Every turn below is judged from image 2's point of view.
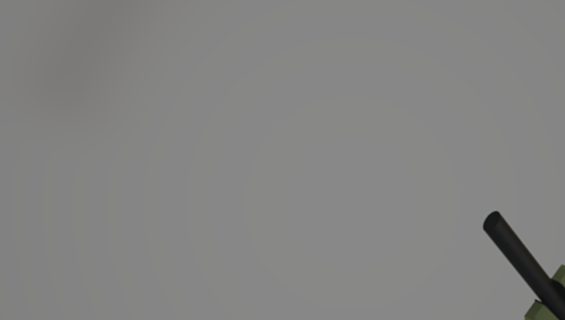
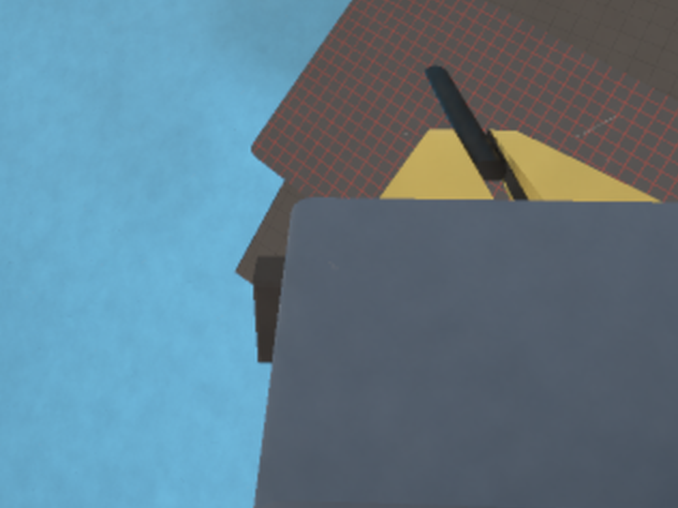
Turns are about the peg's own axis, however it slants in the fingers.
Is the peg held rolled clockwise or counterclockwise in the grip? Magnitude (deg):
18 degrees clockwise

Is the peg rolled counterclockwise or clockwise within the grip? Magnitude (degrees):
18 degrees clockwise
